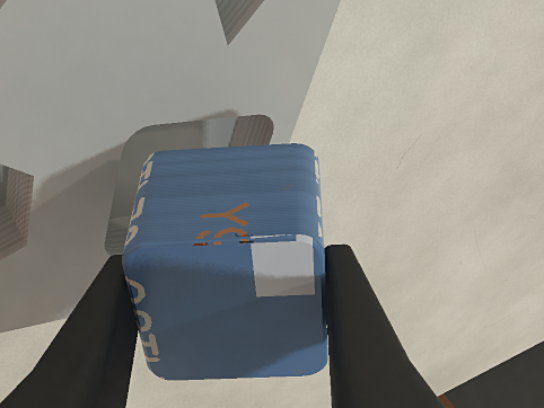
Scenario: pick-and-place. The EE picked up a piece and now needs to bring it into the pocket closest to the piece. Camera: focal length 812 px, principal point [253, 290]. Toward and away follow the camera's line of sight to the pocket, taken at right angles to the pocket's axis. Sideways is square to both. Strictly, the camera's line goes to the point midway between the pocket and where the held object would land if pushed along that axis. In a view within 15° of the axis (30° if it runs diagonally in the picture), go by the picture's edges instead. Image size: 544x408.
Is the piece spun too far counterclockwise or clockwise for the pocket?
Counterclockwise

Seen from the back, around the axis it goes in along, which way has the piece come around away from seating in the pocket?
Counterclockwise

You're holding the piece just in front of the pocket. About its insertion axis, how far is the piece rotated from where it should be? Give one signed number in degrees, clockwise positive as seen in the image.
-19°

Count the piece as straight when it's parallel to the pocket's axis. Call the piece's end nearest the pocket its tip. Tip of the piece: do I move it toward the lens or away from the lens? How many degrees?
Toward the lens, 24°

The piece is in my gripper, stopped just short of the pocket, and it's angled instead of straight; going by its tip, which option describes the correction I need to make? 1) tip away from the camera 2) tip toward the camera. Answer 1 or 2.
2

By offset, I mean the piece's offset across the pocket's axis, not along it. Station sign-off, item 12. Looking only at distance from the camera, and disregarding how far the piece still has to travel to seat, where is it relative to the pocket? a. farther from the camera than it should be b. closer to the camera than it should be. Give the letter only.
b

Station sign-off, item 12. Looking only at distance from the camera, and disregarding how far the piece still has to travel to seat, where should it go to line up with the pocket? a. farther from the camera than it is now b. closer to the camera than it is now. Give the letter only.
a

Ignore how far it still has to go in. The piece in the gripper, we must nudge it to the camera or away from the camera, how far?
Away from the camera, 6 mm.

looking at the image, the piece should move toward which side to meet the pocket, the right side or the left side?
the left side

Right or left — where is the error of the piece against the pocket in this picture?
Right

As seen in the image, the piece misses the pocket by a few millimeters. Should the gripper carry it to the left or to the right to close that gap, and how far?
To the left, 5 mm

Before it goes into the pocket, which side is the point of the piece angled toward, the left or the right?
It's angled toward the right.

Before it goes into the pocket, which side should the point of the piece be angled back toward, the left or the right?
It should be angled back toward the left.

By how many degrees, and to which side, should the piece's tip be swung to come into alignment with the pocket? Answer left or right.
23 degrees, left
